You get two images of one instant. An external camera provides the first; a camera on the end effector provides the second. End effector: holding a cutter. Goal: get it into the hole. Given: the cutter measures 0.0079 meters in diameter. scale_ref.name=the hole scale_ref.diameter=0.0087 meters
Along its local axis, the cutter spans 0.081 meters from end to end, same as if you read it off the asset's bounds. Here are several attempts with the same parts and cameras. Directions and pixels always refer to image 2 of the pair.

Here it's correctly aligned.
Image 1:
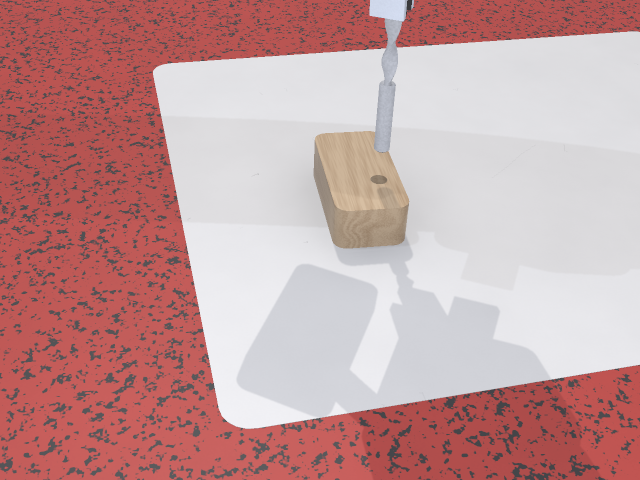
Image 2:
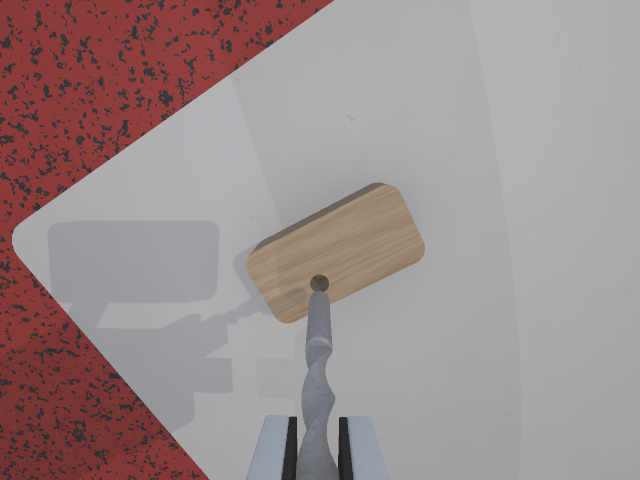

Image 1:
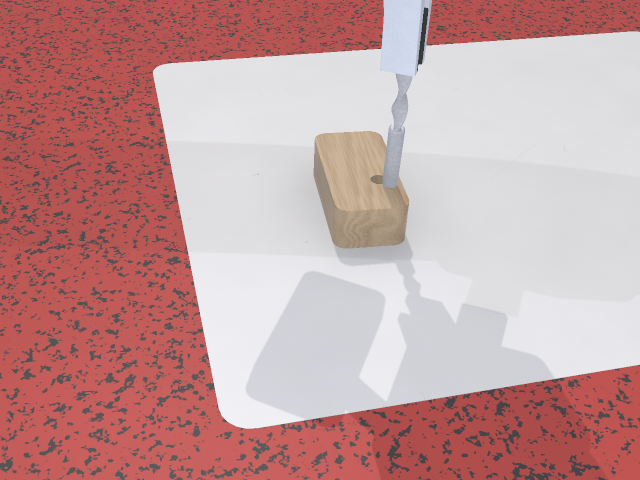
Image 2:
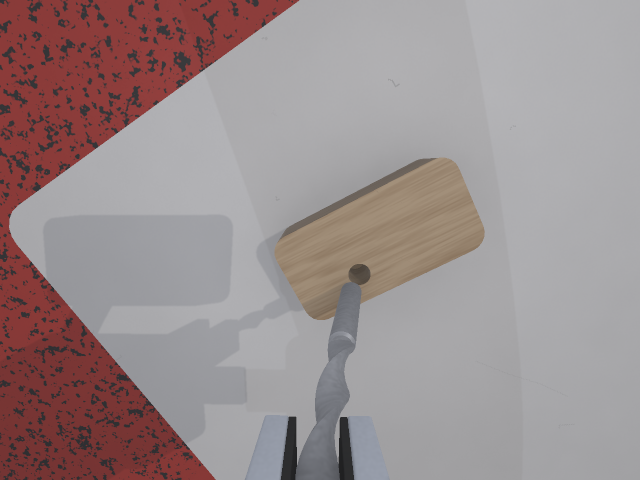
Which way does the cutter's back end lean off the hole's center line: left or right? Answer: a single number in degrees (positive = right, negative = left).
-9
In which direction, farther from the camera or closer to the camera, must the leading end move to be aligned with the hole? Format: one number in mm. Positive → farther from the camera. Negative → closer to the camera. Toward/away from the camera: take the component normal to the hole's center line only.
-5.5
